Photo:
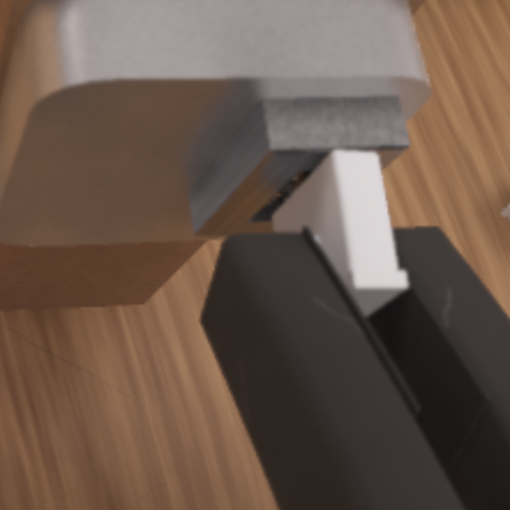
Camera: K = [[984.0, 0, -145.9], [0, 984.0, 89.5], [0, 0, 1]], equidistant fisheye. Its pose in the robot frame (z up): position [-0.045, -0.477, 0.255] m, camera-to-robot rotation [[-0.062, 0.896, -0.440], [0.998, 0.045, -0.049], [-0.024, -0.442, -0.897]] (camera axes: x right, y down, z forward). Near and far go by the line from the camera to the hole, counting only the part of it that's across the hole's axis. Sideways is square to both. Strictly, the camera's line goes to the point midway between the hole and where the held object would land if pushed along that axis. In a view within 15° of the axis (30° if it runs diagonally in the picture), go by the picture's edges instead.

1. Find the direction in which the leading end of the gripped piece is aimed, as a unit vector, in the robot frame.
[-1.00, 0.01, -0.09]
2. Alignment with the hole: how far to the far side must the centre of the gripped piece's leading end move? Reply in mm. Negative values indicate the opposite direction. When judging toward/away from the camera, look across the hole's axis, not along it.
6.1
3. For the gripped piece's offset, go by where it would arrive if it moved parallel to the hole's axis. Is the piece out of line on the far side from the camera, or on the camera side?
On the camera side, 6.1 mm.
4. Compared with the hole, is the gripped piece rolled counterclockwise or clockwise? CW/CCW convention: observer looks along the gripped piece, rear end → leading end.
Clockwise
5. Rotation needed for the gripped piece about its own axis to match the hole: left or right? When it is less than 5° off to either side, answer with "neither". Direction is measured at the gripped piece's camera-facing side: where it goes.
neither
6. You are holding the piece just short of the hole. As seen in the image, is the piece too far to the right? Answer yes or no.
Yes
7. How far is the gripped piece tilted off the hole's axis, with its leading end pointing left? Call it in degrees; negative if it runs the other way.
-1
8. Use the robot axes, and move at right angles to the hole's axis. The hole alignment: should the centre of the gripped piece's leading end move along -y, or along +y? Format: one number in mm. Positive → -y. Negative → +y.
0.7
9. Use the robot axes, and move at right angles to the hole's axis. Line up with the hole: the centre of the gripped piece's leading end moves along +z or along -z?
-z
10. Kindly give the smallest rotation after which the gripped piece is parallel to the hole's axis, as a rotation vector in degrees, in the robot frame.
[0, 5, 4]
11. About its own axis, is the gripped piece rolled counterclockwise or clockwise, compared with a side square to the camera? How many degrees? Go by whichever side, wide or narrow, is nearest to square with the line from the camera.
30° clockwise
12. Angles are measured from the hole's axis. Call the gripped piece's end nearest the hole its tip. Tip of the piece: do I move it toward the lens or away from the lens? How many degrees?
Toward the lens, 6°
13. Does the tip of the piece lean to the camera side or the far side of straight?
It leans to the far side, by 6°.
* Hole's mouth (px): x=295, y=197
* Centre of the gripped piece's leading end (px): x=322, y=185
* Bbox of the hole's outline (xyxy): [246, 168, 348, 222]
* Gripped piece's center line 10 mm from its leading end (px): x=333, y=259
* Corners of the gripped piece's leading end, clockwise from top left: x=332, y=148, x=378, y=151, x=312, y=217, x=270, y=215
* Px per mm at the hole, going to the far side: 2.3
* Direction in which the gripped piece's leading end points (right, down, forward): [0.07, -0.85, 0.51]
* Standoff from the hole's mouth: 1.1 mm
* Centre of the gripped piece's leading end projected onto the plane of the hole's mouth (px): x=320, y=177
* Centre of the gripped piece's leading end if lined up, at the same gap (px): x=296, y=205
